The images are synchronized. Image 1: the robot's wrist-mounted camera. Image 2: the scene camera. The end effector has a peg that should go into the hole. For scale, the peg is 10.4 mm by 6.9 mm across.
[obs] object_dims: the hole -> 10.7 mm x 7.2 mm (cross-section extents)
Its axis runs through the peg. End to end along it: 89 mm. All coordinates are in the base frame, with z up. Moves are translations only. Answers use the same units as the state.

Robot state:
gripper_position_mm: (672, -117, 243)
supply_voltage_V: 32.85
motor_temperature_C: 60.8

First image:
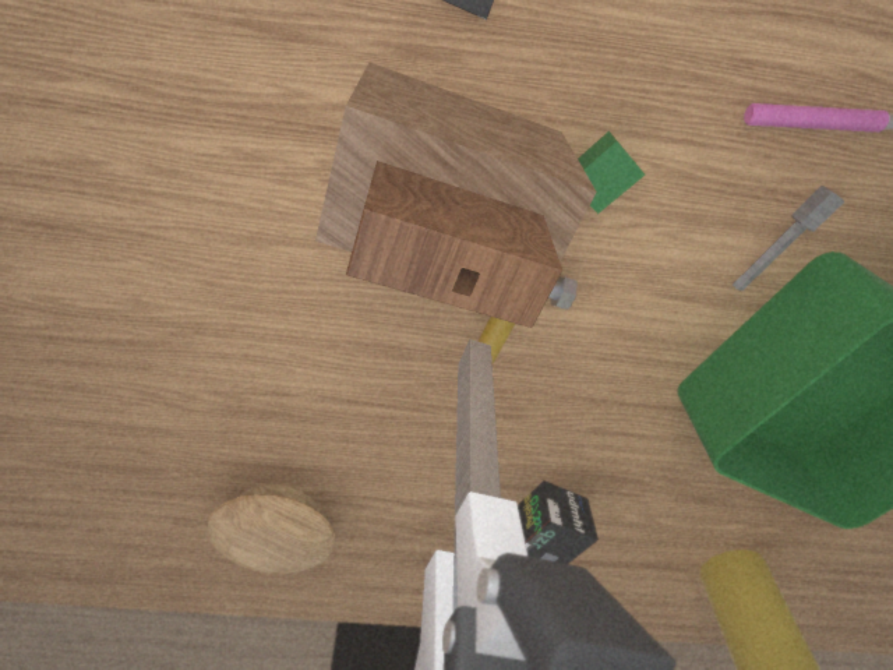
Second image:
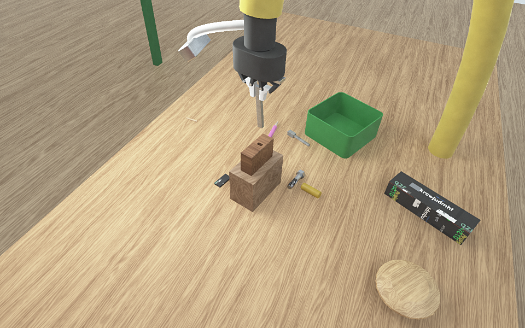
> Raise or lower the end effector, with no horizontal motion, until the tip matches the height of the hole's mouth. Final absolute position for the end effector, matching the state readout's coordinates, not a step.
(672, -117, 200)
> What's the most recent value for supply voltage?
32.85 V
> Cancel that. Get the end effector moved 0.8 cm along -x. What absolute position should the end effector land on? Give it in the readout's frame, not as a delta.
(664, -117, 243)
